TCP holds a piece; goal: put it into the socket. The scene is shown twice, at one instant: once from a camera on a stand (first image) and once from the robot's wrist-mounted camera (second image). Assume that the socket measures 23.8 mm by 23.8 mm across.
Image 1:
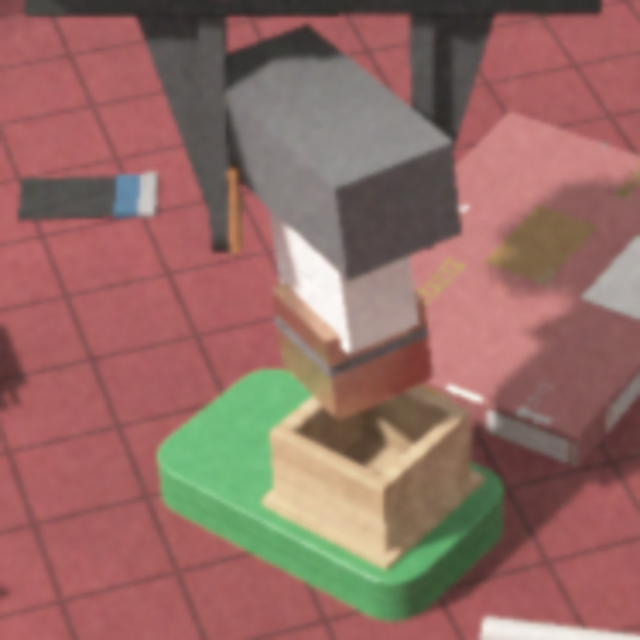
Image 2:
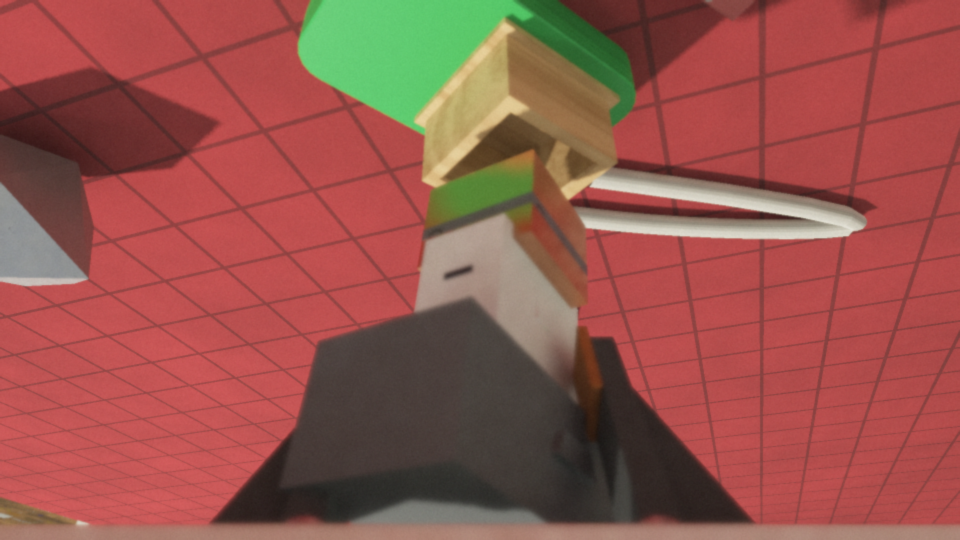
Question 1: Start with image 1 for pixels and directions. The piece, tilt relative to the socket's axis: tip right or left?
right
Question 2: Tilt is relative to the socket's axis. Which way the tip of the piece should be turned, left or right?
It should be turned to the left.
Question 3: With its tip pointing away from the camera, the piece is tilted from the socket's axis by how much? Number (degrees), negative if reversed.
-3
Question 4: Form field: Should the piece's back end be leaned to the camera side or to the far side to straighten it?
The back end should be leaned 3° to the camera side.
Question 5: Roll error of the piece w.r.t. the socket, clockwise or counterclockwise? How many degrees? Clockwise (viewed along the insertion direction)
clockwise, 21°
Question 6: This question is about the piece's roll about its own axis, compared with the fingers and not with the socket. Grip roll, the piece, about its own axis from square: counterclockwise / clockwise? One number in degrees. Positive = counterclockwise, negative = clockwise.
31
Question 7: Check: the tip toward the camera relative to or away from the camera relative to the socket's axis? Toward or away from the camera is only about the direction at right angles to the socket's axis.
away
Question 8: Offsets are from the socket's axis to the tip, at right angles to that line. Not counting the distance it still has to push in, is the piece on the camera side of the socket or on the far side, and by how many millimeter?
On the far side, 2.4 mm.
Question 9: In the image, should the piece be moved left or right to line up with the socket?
Right
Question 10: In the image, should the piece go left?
No
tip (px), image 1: (358, 375)
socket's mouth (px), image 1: (370, 421)
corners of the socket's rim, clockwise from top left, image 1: (292, 429), (362, 371), (448, 413), (380, 473)
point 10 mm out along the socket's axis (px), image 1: (369, 386)
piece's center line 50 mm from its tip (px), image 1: (331, 178)
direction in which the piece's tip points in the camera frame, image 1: [0.05, 0.79, 0.62]
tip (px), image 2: (509, 204)
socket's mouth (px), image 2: (518, 171)
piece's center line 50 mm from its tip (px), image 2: (494, 430)
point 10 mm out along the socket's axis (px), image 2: (519, 206)
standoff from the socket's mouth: 11.3 mm
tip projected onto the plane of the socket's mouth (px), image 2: (508, 164)
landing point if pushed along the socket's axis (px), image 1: (360, 415)
